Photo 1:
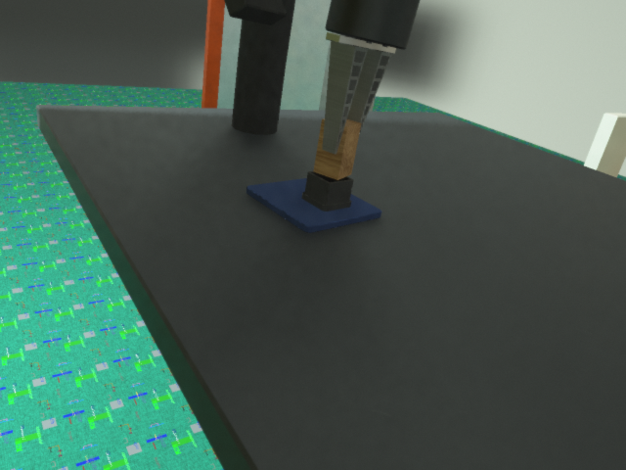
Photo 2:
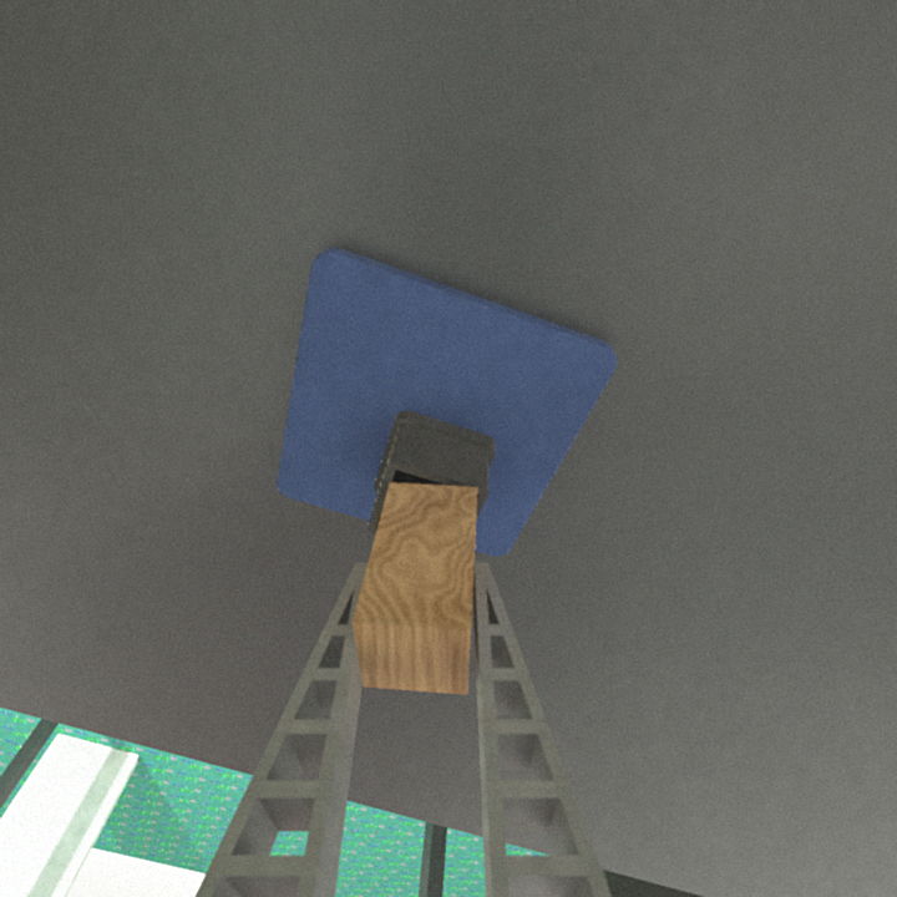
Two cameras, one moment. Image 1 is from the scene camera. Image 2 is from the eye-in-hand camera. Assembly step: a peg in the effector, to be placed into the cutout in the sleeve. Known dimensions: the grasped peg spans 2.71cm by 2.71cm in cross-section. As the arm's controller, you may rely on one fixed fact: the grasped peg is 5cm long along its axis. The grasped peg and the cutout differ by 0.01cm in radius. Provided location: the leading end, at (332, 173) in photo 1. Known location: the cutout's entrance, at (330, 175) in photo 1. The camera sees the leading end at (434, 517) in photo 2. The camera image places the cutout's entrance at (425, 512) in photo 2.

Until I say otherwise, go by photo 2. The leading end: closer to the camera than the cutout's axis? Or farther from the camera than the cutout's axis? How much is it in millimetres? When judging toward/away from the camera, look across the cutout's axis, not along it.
closer, 0.6 mm

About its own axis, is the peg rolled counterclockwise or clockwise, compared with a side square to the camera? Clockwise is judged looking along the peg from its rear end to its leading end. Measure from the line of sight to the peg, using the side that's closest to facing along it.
counterclockwise

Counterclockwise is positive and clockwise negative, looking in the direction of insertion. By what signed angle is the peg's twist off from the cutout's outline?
+17.9°

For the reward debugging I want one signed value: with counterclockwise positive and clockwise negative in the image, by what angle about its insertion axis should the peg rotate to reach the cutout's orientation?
-17.9°

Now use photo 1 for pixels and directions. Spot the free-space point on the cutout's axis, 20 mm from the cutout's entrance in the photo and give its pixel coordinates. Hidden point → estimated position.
(334, 155)

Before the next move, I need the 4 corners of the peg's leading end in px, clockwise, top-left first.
(313, 171), (327, 166), (351, 174), (337, 180)

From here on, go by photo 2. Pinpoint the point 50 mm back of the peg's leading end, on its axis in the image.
(413, 659)

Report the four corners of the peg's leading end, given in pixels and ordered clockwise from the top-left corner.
(389, 482), (477, 487), (474, 549), (394, 544)

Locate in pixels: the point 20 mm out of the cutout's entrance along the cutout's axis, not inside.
(417, 558)

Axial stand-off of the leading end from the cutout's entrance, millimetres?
2.3 mm

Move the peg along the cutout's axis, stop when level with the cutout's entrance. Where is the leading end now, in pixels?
(434, 512)

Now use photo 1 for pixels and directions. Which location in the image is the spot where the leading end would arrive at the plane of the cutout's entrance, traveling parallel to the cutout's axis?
(332, 175)
